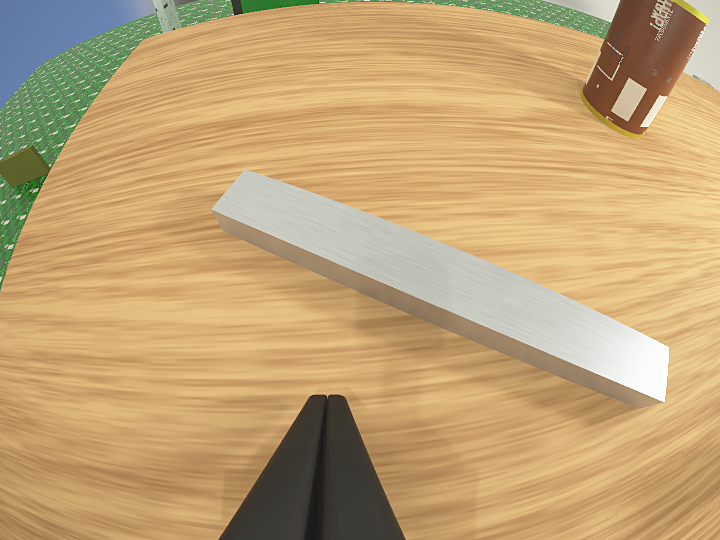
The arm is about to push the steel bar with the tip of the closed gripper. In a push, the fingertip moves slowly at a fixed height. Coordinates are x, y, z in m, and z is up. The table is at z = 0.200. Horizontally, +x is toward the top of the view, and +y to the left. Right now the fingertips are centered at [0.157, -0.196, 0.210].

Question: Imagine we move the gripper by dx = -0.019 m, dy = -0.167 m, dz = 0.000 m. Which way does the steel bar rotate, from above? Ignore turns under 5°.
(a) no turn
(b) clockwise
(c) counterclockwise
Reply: a
